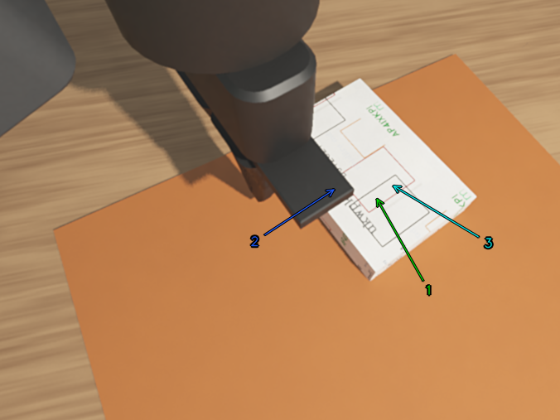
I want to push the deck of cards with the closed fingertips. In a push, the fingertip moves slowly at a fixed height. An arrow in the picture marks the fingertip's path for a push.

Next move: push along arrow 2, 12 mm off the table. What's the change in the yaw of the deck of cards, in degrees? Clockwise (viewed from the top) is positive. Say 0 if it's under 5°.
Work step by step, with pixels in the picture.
The push goes from (264, 234) to (333, 189).
In the picture, it goes mostly right.
The center of mass is at (364, 171).
The push's line passes through the center of mass.
Pushing right, through the center of mass, slides it with almost no turn.
Answer: 0
